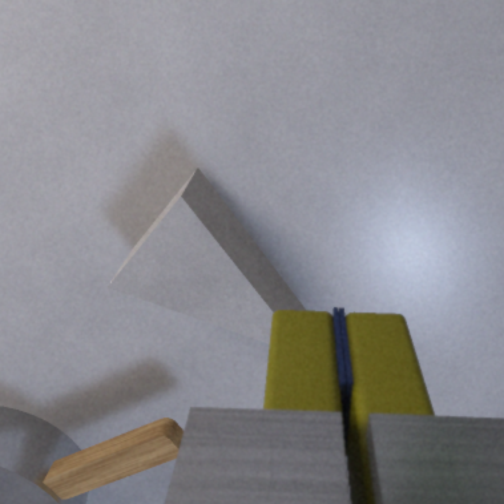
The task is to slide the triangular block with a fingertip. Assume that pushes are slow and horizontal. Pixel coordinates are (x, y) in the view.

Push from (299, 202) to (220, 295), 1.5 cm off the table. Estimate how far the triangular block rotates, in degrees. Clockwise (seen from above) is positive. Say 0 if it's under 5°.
36
